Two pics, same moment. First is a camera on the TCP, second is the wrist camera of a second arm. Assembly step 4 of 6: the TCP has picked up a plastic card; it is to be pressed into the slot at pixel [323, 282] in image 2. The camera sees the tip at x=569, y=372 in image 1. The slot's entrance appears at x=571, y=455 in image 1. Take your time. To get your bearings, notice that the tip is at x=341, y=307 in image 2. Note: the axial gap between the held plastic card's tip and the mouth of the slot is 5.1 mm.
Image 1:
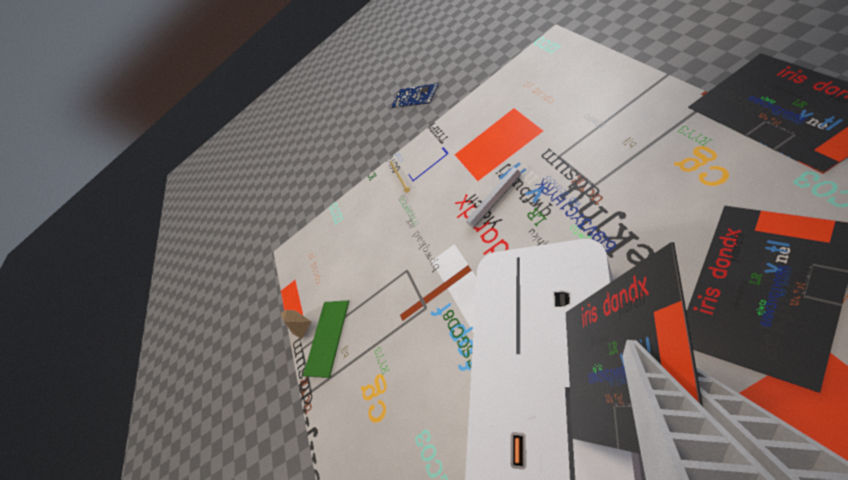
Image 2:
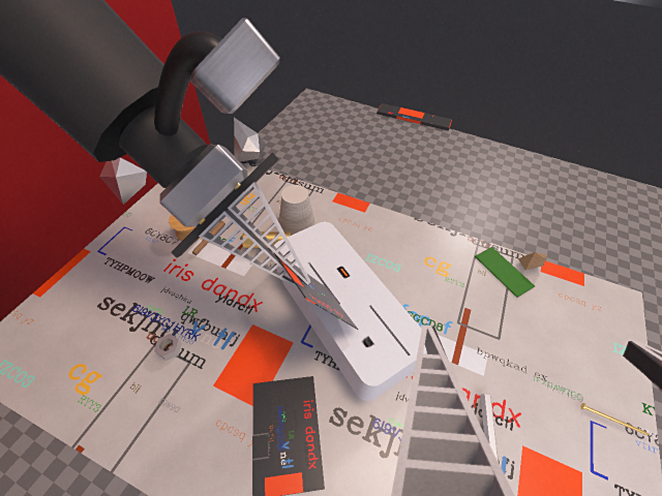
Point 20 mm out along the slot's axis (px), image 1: x=560, y=451
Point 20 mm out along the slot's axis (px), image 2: x=323, y=270
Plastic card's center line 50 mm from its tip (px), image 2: x=312, y=288
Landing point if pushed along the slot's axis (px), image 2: x=340, y=310
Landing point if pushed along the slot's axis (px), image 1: x=571, y=374
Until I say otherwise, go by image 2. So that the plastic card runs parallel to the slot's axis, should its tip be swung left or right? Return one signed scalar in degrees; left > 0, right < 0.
28
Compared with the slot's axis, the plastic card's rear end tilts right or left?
Left
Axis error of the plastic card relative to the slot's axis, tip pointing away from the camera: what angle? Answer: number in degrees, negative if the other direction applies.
12
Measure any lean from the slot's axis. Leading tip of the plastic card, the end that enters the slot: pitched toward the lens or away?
Away
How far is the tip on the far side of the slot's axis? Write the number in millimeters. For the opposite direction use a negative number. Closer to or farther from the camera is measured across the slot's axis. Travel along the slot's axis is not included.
-28.2
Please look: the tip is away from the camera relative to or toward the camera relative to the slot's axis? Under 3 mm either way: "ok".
Toward
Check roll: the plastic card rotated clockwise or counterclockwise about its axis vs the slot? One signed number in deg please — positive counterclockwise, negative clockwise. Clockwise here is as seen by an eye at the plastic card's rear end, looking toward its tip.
0
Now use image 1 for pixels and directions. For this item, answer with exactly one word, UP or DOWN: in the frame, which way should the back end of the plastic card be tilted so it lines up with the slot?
UP
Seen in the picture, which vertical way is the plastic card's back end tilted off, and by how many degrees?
Down, 11°
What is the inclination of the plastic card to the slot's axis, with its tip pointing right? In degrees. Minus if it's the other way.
-28
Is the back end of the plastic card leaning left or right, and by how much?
Right, 28°
